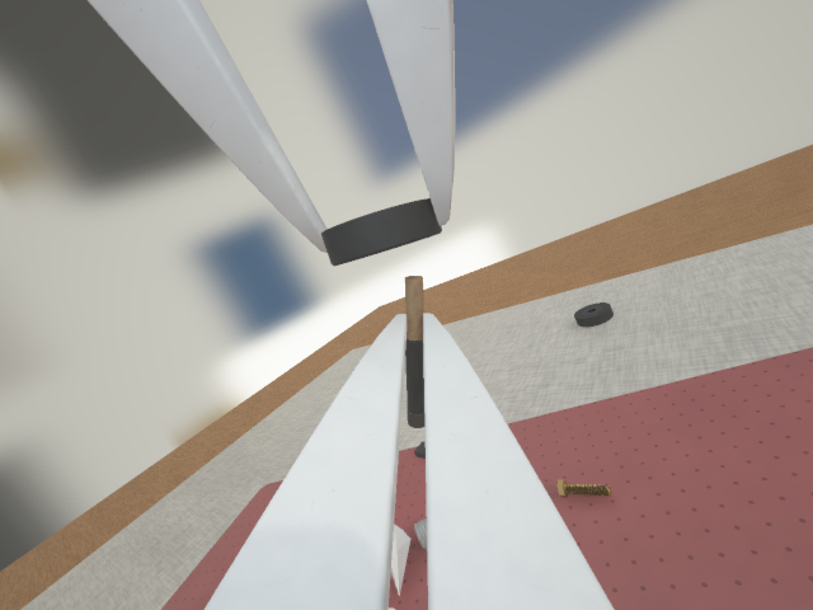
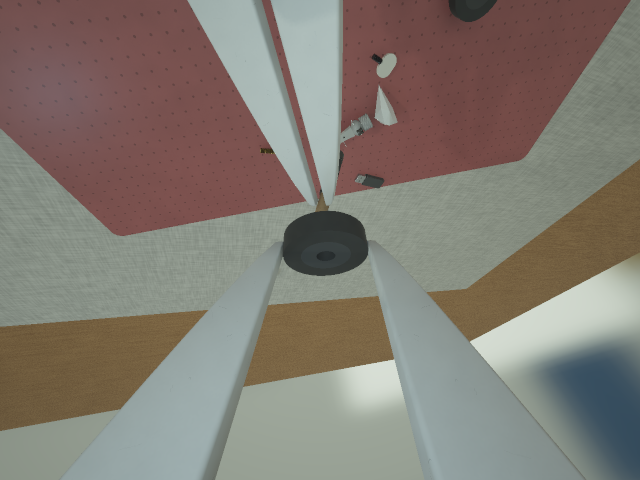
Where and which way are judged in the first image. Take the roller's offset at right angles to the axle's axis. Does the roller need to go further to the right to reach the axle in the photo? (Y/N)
Y

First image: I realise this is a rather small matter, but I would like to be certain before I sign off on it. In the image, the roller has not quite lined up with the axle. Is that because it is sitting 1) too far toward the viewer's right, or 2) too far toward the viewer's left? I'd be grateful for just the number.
2

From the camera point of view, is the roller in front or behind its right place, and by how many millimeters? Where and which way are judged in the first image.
In front, 6.9 mm

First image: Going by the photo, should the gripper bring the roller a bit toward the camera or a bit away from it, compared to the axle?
A bit away from the camera, 6.9 mm.

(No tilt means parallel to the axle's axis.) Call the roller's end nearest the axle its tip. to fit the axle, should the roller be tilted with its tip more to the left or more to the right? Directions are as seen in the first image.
left

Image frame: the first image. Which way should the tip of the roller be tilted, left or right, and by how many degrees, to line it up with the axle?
Left, 15.0 degrees

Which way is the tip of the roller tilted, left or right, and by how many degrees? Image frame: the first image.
Right, 15.0 degrees

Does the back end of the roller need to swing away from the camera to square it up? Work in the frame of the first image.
No

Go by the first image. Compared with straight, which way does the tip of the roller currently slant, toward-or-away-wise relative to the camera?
Toward the camera

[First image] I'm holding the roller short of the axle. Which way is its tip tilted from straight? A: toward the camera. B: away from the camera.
A
